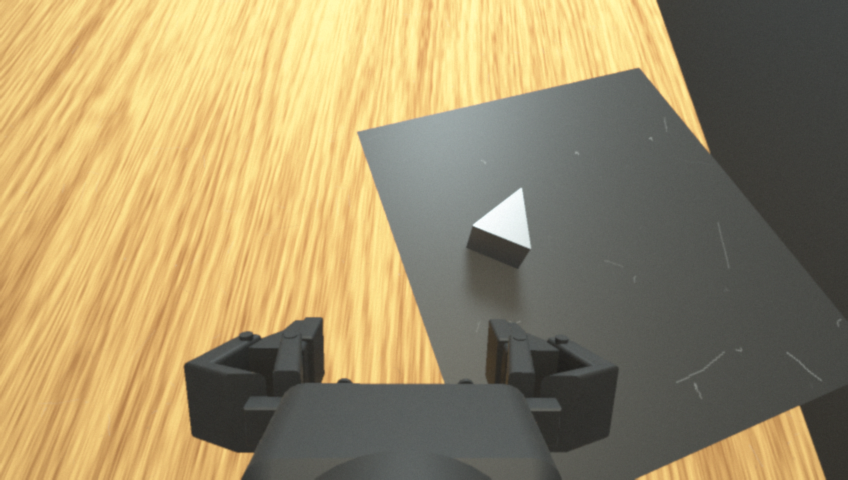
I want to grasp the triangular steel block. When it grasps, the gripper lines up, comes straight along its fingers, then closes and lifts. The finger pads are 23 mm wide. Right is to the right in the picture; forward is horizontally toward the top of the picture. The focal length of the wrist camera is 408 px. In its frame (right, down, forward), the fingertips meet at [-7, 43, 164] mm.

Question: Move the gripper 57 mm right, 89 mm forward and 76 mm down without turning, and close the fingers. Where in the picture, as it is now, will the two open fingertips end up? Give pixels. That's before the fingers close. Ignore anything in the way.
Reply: [445, 238] and [541, 240]

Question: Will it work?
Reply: Yes.
